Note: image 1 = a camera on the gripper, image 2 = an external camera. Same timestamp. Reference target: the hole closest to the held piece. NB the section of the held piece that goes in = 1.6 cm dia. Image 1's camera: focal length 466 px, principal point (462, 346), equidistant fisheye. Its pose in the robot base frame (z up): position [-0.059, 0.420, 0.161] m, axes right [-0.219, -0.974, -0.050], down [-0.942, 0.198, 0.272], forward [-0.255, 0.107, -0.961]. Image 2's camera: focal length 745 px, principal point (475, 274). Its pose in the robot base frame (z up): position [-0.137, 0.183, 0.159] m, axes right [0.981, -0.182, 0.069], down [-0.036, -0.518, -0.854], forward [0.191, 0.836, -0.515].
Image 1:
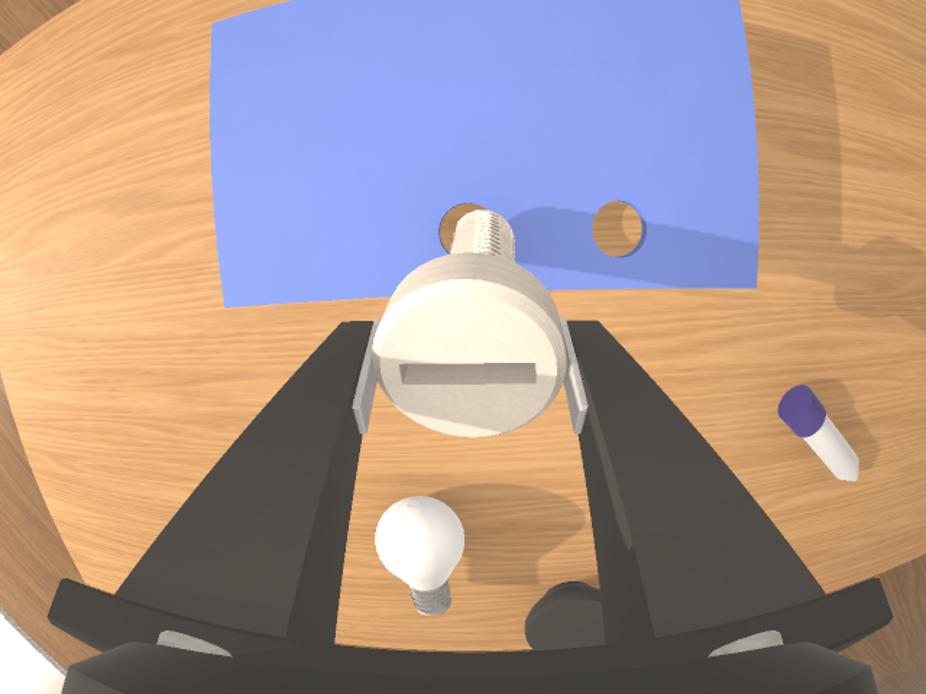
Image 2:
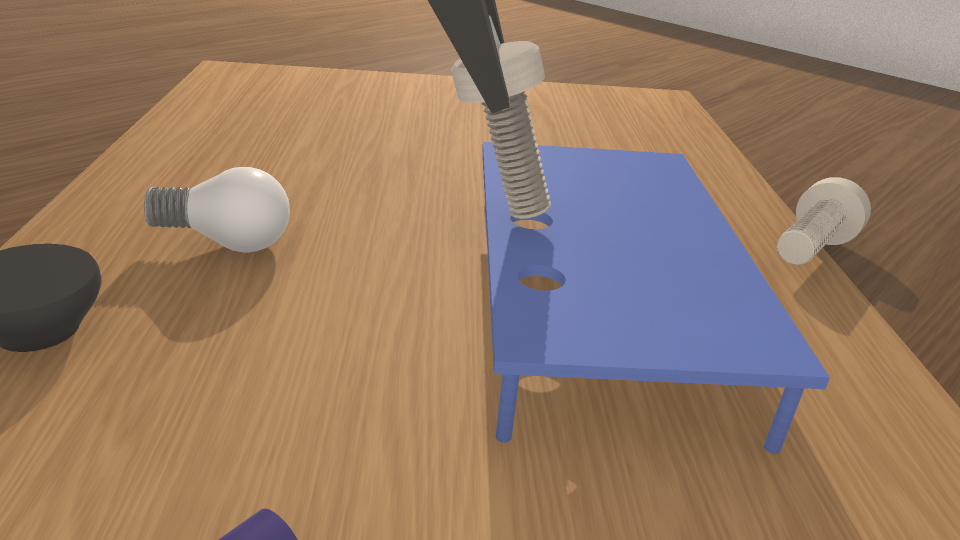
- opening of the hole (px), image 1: (468, 232)
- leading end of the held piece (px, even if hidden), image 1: (483, 237)
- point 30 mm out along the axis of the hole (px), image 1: (462, 236)
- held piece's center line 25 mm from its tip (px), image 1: (478, 278)
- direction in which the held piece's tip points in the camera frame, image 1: [0.08, -0.56, 0.82]
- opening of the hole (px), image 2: (531, 219)
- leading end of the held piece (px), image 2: (530, 209)
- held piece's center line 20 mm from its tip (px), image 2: (518, 159)
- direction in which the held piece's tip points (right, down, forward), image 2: [0.25, 0.85, 0.46]
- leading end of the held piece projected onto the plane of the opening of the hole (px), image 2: (528, 224)
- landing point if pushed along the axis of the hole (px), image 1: (483, 236)

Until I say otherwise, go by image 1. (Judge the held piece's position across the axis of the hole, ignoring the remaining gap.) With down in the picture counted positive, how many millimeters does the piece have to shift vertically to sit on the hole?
-1.1 mm

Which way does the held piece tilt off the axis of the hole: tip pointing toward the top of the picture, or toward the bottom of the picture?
up

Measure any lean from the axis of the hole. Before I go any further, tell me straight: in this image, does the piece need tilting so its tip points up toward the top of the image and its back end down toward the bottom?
No

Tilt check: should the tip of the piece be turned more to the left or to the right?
left

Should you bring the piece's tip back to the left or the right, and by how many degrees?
The left, 2°

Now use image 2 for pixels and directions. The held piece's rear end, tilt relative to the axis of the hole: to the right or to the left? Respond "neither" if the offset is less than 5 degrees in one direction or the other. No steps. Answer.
left

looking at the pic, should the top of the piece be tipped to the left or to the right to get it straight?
right
